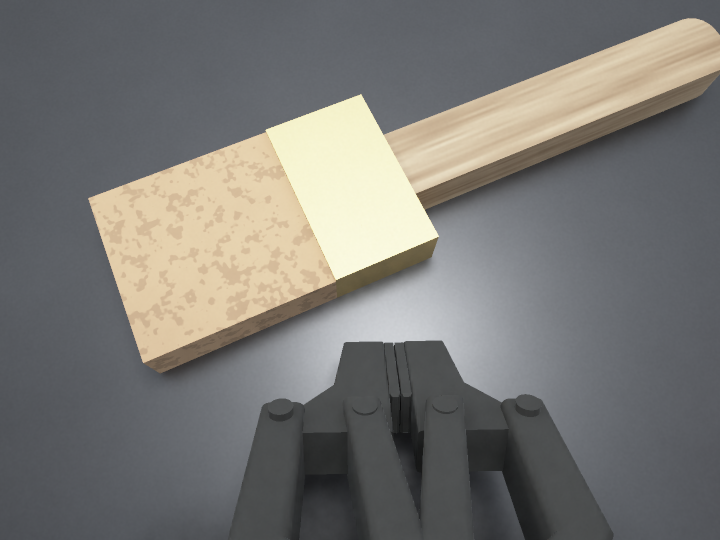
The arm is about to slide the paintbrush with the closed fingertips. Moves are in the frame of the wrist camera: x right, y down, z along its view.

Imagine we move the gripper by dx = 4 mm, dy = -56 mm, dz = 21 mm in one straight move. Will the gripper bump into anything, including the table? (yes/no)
yes

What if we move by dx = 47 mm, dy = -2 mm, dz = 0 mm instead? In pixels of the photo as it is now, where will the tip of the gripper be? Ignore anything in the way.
[602, 351]

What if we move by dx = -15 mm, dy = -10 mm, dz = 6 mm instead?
[327, 314]

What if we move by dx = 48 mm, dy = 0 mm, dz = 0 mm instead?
[607, 359]
